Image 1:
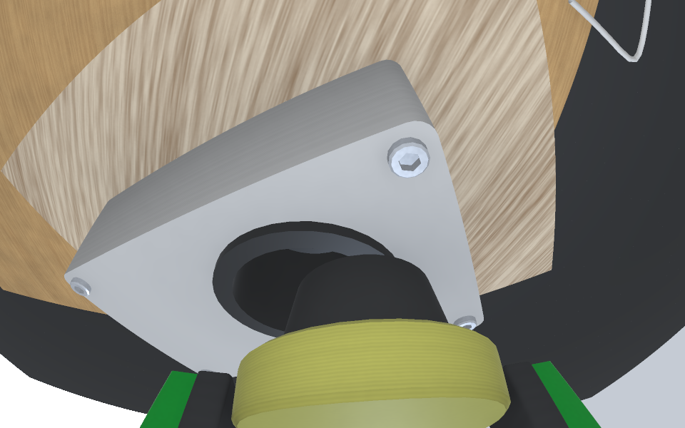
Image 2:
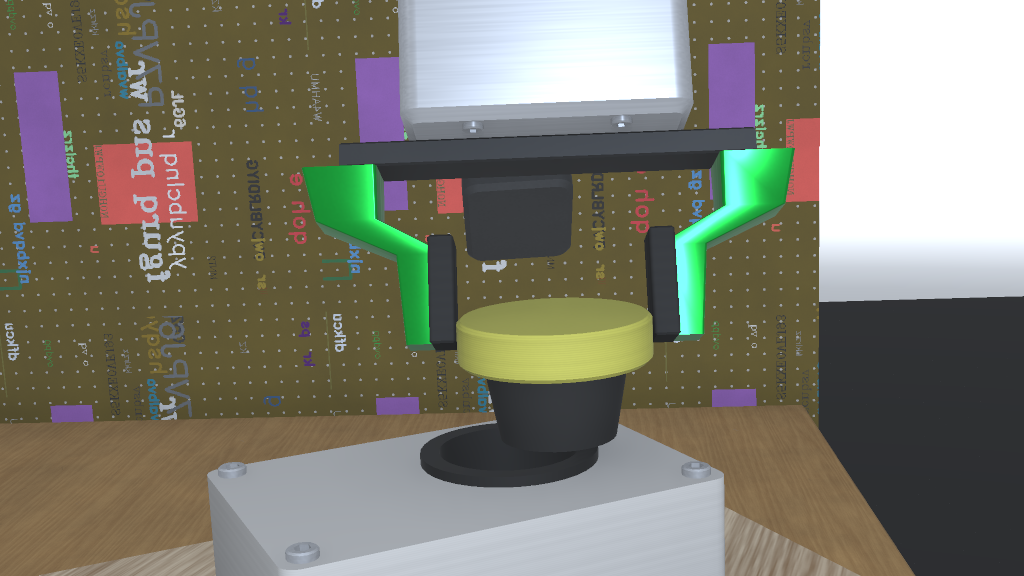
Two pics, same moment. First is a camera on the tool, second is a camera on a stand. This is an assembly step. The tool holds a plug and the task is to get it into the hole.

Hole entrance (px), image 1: [307, 299]
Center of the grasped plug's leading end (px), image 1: [364, 298]
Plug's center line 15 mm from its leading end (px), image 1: [368, 364]
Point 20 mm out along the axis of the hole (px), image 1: [304, 385]
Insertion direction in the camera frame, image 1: [-0.02, -0.67, 0.74]
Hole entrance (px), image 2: [509, 447]
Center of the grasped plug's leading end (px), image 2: [558, 434]
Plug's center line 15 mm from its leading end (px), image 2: [556, 373]
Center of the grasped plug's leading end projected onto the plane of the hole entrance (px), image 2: [558, 441]
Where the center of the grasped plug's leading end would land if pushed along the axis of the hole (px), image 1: [363, 290]
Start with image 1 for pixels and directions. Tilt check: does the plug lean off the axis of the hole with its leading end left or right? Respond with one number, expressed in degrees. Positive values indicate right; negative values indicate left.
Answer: 0
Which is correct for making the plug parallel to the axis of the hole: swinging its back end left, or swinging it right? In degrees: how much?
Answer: 0°
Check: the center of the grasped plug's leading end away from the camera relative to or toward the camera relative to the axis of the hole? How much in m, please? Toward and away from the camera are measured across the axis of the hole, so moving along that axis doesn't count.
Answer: Toward, 0.0029 m
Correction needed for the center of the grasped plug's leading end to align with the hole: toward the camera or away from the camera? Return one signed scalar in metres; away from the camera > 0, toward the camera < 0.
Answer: 0.0029
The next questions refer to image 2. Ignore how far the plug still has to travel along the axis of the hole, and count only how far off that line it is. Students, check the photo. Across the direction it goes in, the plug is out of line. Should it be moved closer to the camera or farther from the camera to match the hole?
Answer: Closer
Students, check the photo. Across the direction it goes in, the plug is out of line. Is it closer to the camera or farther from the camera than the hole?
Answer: Farther
